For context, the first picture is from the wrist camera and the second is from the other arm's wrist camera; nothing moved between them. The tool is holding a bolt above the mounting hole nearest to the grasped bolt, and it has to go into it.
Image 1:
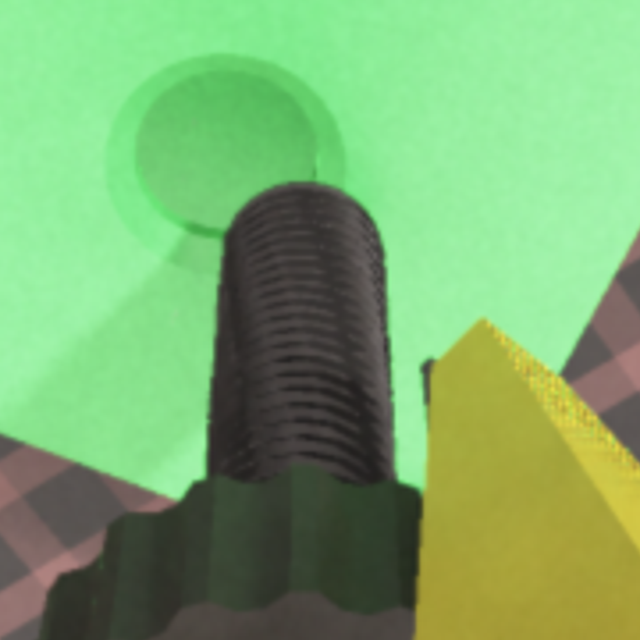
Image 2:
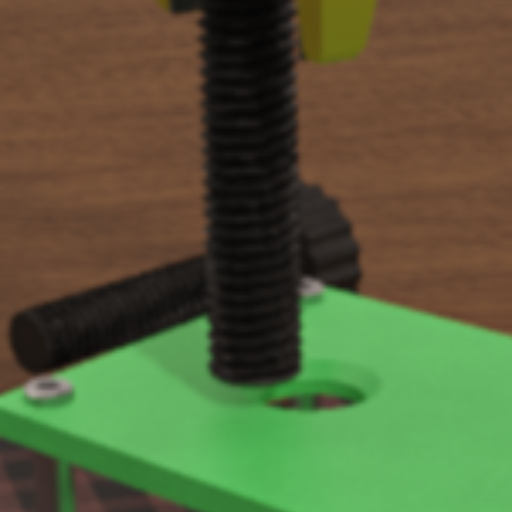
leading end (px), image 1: (303, 251)
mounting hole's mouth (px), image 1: (225, 167)
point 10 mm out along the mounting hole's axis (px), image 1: (221, 224)
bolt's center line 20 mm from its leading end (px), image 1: (301, 385)
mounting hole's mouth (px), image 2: (311, 384)
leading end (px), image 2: (255, 371)
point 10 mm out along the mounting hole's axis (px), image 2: (309, 308)
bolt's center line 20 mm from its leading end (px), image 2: (251, 215)
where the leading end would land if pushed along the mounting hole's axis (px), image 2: (256, 396)
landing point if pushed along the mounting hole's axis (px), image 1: (303, 232)

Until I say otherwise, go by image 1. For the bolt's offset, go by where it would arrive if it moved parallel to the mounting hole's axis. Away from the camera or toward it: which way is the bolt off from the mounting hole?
away

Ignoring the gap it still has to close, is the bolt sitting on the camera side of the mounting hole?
No

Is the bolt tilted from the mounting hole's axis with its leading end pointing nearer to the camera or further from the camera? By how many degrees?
0°

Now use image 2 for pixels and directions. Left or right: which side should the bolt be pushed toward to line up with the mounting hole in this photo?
right

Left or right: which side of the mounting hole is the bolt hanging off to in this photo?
left
